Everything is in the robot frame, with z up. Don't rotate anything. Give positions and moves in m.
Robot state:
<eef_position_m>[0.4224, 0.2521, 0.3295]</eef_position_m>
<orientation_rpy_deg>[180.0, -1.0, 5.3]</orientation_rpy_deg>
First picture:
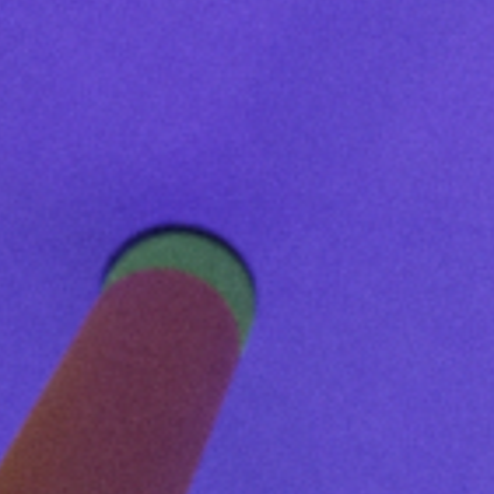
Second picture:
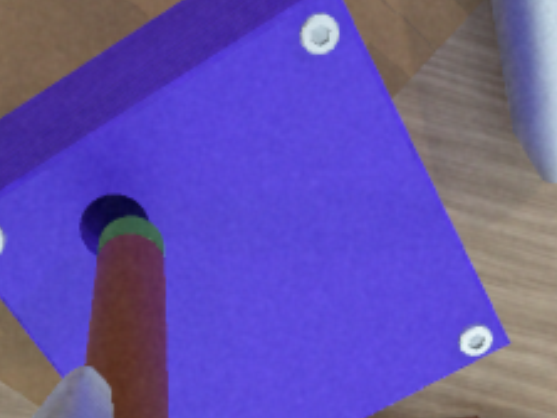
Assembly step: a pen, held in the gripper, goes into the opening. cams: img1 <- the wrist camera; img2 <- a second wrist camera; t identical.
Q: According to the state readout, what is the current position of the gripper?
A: [0.4224, 0.2521, 0.3295]
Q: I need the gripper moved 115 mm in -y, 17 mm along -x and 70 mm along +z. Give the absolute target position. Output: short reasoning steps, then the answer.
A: Now at [0.4224, 0.2521, 0.3295]
Move by [-0.0170, -0.1150, 0.0700]
x: 0.4224 - 0.0170 = 0.4054
y: 0.2521 - 0.1150 = 0.1371
z: 0.3295 + 0.0700 = 0.3995
Answer: [0.4054, 0.1371, 0.3995]
